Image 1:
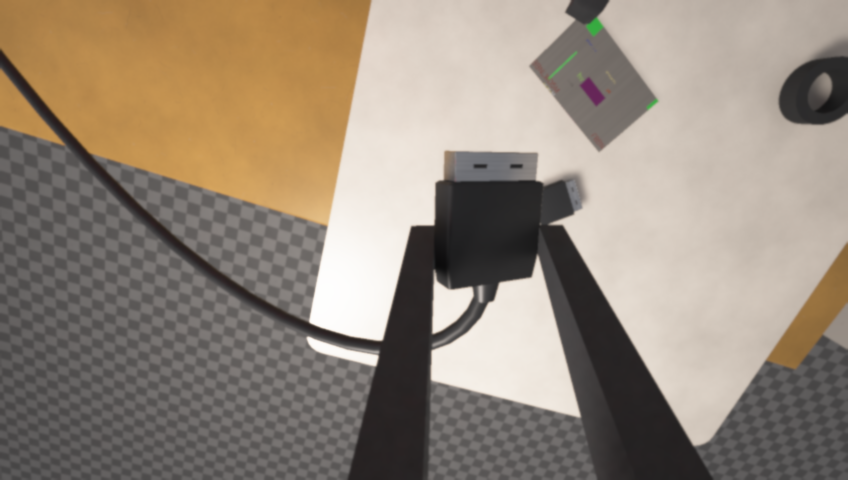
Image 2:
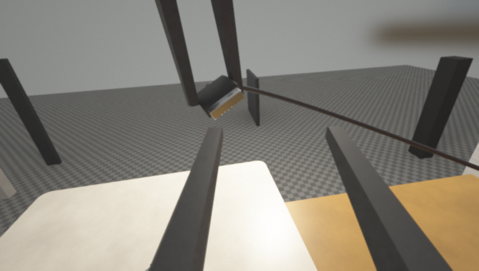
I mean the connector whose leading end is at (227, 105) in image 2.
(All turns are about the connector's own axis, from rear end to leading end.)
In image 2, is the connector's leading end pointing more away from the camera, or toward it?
Toward
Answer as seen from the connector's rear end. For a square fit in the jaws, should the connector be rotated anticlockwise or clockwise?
Anticlockwise
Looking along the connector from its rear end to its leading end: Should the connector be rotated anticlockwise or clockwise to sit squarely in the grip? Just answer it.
Anticlockwise
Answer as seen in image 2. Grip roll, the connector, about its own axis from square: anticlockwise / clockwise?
Anticlockwise
